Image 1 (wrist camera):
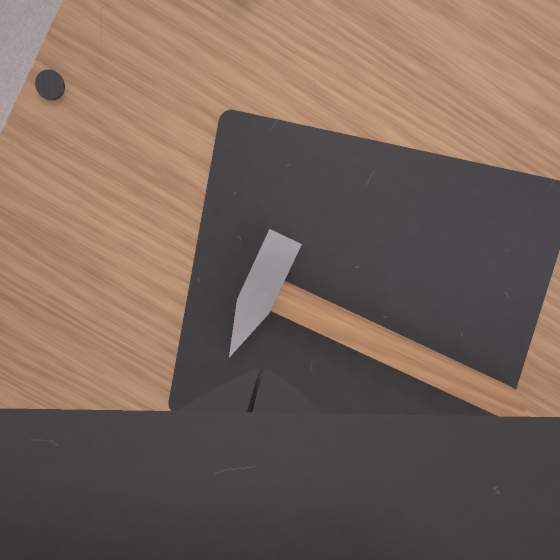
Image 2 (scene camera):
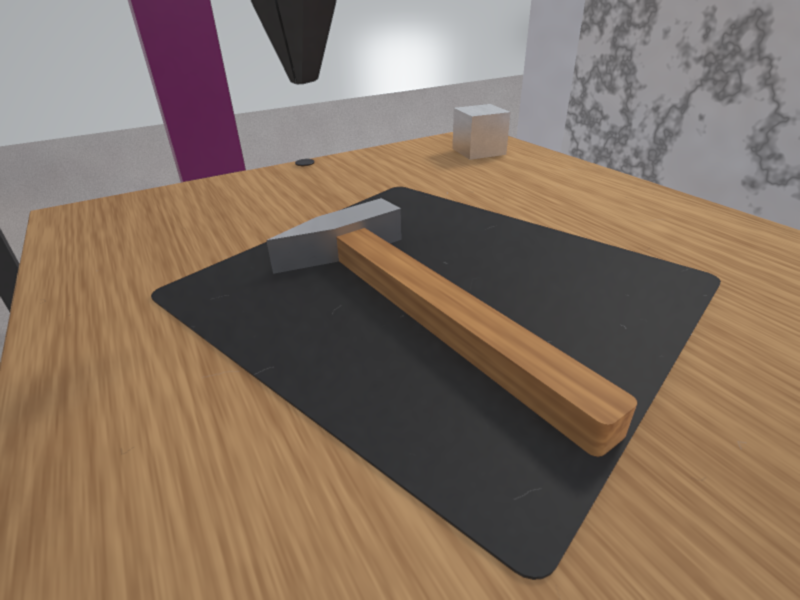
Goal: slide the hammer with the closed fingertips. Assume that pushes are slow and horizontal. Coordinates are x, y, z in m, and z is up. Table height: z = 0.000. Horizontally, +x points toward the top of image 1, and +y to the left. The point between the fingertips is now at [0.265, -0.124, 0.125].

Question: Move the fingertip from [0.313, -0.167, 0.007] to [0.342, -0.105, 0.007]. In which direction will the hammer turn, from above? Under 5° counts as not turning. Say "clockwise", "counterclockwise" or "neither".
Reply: counterclockwise
